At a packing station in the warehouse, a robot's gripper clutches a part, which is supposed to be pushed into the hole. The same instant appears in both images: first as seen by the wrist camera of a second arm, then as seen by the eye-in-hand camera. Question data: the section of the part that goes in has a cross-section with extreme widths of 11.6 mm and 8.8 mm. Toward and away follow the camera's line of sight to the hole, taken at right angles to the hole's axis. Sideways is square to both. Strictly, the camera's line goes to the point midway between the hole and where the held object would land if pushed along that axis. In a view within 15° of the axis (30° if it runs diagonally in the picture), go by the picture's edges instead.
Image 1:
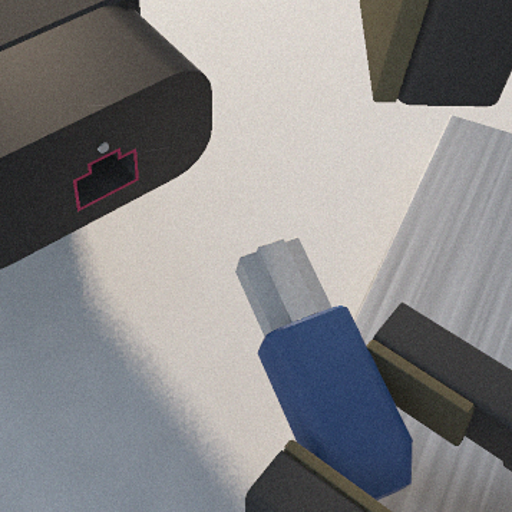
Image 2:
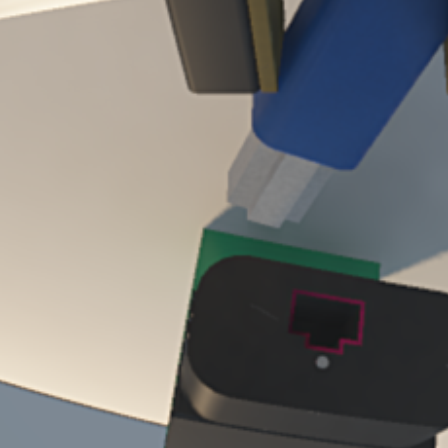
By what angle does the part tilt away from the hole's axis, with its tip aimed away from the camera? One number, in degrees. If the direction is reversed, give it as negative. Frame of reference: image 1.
-11

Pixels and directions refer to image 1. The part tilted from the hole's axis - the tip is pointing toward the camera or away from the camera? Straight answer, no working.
Toward

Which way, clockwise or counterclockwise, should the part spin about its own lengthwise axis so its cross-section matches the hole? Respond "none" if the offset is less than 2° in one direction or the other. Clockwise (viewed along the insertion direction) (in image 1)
Clockwise

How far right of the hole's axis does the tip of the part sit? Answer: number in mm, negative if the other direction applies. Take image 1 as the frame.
+12.2

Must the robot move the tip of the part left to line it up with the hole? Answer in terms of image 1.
Yes

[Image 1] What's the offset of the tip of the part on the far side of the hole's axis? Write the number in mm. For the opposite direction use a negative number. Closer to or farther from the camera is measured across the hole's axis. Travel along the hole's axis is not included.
+14.0

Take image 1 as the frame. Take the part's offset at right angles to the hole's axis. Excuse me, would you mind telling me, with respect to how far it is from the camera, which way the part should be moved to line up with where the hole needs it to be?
Nearer the camera

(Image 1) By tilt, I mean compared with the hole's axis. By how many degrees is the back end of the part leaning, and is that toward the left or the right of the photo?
18°, toward the left.

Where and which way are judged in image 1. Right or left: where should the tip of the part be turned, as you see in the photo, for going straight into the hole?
left

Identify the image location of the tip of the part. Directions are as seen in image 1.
x=266, y=253

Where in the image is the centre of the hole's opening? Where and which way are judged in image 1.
x=106, y=180

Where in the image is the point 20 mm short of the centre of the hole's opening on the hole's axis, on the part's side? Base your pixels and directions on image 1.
x=167, y=248

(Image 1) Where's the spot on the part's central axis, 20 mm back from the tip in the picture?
x=312, y=354

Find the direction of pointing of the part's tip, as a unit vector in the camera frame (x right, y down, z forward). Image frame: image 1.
[-0.37, -0.84, 0.40]

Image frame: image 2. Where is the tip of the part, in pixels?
x=262, y=198

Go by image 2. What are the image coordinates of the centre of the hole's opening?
x=326, y=317

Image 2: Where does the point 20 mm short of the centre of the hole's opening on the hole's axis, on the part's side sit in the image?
x=355, y=278

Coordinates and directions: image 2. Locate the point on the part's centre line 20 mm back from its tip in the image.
x=319, y=104

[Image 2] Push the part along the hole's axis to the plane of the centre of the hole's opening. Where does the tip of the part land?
x=240, y=262

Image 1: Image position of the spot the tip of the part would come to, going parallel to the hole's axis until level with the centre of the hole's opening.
x=183, y=167

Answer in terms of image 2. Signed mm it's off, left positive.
18.5 mm

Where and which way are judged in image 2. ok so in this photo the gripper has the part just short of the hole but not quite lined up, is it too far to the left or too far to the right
too far to the left
